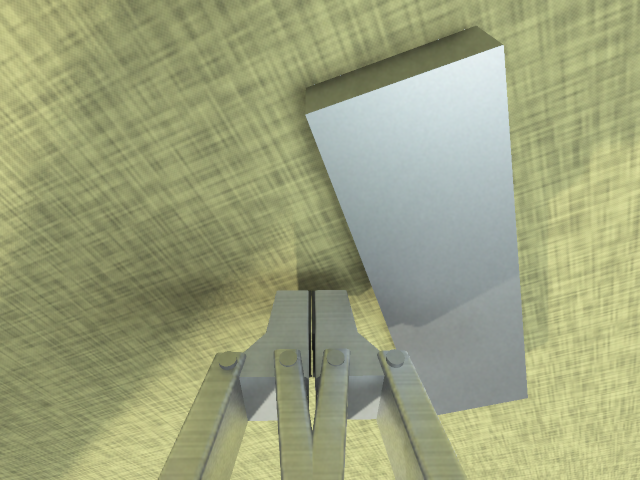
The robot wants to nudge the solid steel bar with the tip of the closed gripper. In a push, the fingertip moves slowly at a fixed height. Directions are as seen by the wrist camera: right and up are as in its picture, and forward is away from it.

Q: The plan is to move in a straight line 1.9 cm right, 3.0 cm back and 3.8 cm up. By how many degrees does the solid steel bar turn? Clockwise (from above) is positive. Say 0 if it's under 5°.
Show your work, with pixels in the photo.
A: The push goes from (311, 313) to (386, 182).
In the photo, it goes mostly up.
The center of mass is at (441, 277). Projected to the push's height, it's at (443, 282).
The push's line passes left of the center of mass.
Pushing up, left of the center of mass, turns it clockwise.
Answer: 18

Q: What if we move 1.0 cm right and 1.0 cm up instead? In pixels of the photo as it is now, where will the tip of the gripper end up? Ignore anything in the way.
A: (341, 282)

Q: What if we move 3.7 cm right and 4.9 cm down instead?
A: (428, 465)

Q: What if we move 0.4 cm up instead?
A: (311, 299)
